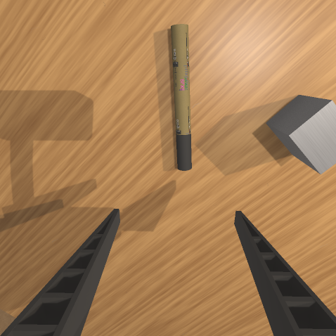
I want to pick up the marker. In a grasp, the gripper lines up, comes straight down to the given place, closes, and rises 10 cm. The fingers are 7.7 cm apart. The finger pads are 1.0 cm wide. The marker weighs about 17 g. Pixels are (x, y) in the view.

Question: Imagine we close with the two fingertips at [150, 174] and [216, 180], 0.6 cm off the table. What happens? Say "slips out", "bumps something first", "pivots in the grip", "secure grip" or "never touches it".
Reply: never touches it
